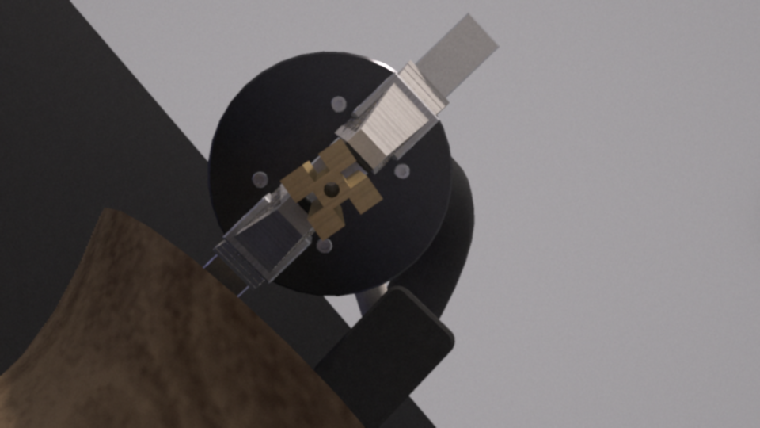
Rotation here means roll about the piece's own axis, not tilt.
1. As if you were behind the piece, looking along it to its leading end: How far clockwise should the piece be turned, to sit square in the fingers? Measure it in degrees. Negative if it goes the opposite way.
9
